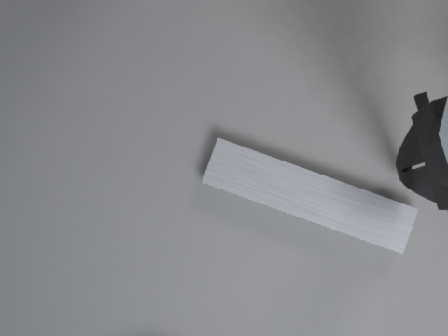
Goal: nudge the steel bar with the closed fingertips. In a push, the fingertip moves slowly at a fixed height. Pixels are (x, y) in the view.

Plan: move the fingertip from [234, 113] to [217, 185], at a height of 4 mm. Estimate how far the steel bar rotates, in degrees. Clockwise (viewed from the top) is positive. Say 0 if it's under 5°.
-23
